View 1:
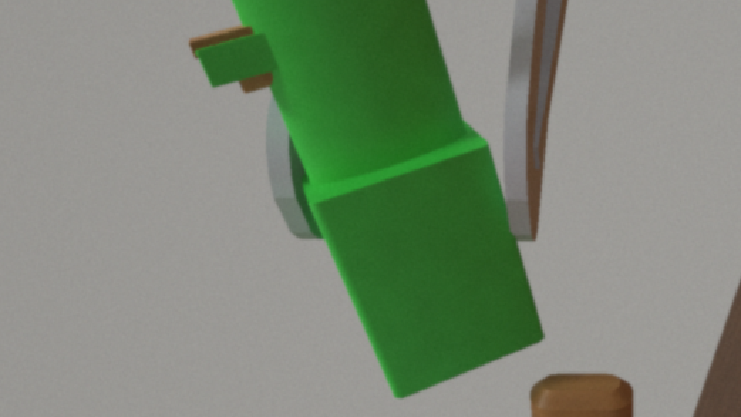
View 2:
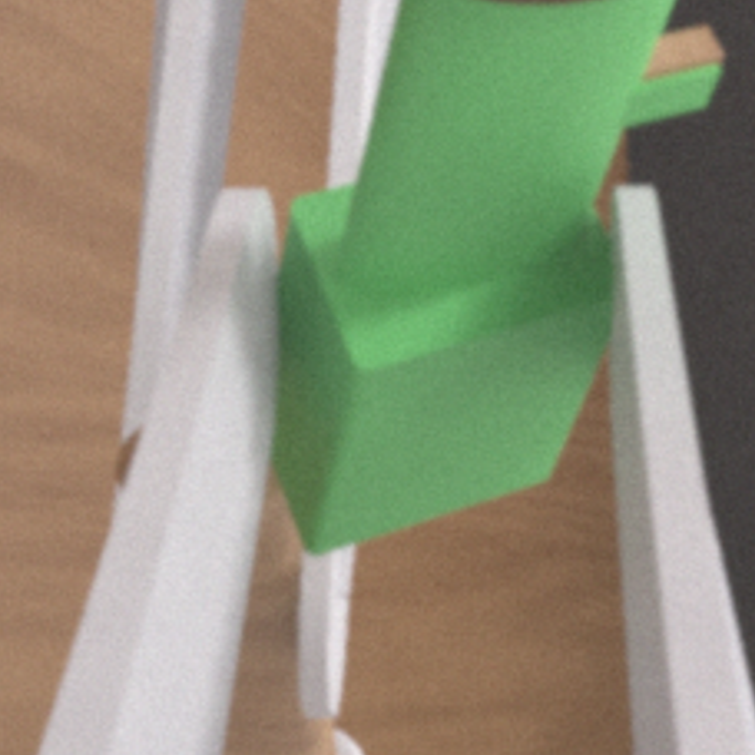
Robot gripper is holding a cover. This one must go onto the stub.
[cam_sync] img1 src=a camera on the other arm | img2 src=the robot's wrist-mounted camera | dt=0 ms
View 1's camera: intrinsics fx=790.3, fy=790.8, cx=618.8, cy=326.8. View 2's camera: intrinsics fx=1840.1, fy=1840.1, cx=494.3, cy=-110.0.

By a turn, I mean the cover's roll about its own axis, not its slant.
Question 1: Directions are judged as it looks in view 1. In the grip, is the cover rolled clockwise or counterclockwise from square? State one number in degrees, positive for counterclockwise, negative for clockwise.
+24
